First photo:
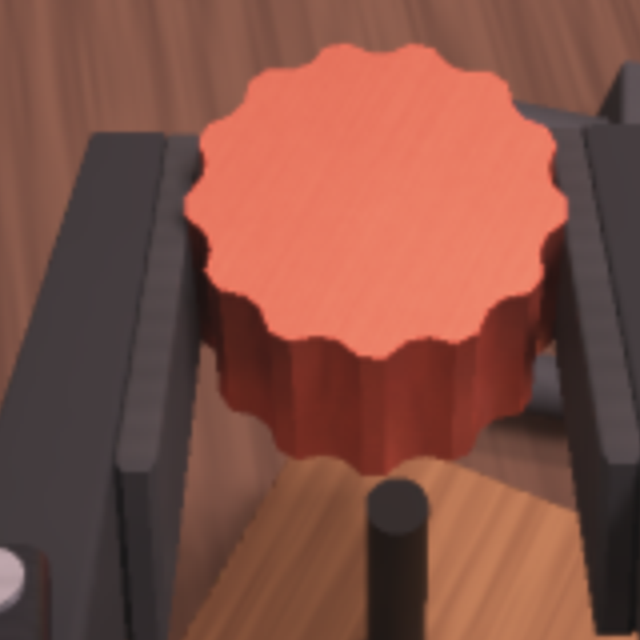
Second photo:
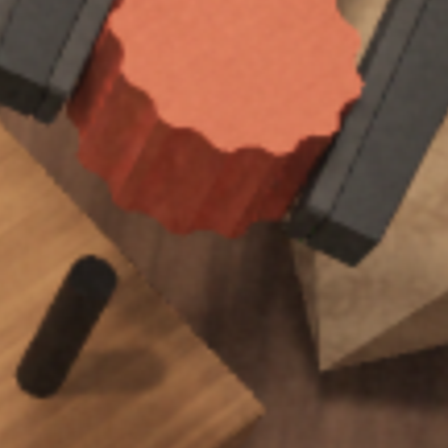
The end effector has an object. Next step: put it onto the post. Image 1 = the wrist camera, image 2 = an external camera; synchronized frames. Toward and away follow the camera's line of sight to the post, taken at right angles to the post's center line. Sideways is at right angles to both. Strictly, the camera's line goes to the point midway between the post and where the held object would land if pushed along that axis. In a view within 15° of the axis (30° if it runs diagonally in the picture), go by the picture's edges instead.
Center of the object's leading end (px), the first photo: (377, 314)
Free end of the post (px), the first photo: (397, 505)
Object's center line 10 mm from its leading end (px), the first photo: (376, 232)
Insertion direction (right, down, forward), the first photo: [0.00, 0.76, 0.65]
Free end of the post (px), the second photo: (93, 277)
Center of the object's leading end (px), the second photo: (190, 129)
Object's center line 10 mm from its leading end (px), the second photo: (222, 71)
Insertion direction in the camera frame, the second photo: [-0.21, 0.38, 0.90]
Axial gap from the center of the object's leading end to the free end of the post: 28.1 mm
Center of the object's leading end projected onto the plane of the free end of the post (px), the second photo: (115, 264)
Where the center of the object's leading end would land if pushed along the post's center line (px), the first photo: (378, 533)
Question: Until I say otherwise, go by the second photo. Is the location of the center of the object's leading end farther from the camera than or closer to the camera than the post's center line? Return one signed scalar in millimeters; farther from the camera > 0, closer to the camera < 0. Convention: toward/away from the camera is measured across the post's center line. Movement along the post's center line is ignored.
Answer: 2.6
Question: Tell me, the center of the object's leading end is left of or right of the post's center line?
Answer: Right
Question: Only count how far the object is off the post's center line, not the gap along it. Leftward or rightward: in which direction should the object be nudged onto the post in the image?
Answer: Leftward
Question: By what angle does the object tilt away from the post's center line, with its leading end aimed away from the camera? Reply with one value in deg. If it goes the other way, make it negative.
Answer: -5
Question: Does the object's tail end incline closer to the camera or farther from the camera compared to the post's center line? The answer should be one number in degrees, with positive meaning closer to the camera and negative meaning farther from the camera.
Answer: -5
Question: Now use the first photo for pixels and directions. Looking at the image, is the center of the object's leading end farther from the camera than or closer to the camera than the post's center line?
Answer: Closer
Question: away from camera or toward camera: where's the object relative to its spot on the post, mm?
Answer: toward camera, 2.5 mm
